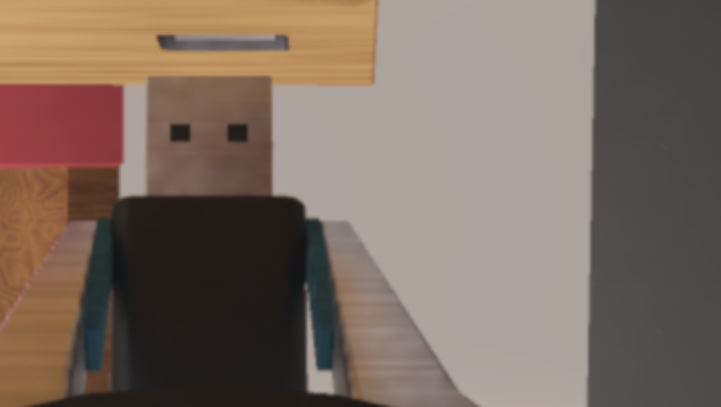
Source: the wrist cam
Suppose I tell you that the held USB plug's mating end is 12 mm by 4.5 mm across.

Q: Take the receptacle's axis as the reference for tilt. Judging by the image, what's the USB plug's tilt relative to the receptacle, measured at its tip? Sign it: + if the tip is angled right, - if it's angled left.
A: -2°

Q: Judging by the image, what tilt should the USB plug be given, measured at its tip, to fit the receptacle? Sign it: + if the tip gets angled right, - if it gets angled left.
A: 2°

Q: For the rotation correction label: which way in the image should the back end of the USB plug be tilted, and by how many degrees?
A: Left, 2°

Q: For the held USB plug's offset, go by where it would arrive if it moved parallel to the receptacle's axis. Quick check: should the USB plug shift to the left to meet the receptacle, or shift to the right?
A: It should shift to the right.

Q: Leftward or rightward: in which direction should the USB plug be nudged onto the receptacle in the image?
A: Rightward
